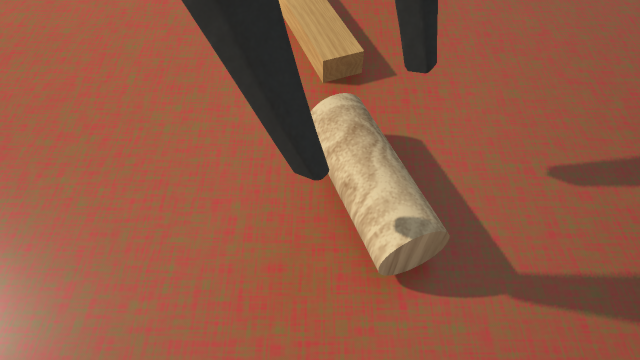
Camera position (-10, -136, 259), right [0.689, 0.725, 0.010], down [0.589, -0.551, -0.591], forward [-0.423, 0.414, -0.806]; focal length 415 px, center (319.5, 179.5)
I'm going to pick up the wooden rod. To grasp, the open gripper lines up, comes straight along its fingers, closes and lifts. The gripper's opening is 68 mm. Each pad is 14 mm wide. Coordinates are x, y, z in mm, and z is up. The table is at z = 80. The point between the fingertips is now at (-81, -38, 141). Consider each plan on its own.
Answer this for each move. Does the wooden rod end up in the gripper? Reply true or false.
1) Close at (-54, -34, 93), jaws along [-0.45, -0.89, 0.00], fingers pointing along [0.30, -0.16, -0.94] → true
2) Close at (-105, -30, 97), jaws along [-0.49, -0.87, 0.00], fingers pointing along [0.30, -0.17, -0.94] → true
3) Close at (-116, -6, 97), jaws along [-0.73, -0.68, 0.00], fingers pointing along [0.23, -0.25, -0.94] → false
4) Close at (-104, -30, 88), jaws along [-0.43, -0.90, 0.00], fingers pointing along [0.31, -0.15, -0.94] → true
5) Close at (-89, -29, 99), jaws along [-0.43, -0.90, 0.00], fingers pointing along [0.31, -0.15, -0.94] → true
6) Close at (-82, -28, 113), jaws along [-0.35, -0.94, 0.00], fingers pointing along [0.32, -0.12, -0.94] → false
